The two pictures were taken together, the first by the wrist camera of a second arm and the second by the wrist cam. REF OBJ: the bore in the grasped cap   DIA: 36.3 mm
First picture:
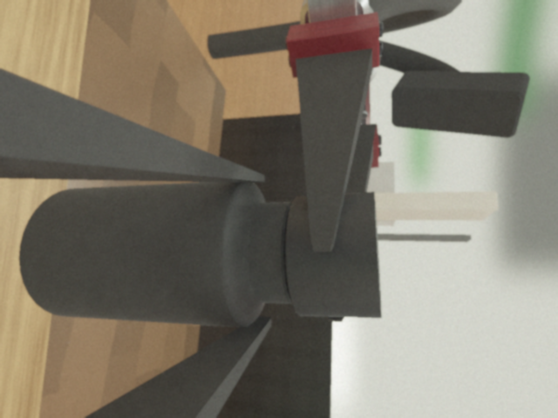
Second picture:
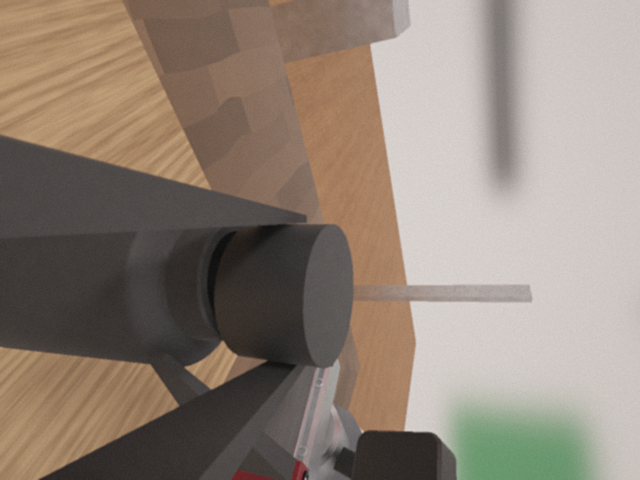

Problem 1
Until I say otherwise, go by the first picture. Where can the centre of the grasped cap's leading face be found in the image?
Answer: (300, 254)
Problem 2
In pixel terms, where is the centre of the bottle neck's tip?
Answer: (294, 252)
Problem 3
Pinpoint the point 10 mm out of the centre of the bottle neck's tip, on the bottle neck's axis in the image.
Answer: (323, 252)
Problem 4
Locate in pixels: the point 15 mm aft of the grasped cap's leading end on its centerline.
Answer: (346, 254)
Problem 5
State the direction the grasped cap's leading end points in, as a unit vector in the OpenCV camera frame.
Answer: [-0.96, 0.05, 0.28]
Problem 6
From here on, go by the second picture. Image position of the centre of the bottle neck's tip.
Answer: (238, 280)
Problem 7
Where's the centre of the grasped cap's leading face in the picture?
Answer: (254, 289)
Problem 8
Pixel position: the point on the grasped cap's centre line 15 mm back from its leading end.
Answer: (299, 292)
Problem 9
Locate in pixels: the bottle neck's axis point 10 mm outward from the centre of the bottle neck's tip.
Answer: (268, 280)
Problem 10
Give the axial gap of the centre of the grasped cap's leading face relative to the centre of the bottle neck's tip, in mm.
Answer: 3.0
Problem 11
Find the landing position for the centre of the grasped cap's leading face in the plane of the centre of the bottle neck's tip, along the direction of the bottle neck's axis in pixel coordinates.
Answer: (245, 289)
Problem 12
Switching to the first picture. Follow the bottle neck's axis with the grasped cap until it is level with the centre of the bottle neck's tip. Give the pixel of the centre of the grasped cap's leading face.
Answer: (291, 254)
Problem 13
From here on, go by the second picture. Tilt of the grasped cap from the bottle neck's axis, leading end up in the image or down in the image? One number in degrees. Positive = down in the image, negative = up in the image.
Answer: -2
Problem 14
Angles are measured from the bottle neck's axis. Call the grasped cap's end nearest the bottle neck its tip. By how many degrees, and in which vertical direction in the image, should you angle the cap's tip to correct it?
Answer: 2° down
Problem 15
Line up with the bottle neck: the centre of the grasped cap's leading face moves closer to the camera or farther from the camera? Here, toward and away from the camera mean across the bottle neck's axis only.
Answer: closer
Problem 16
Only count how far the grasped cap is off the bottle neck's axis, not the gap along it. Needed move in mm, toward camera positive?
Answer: 4.1 mm
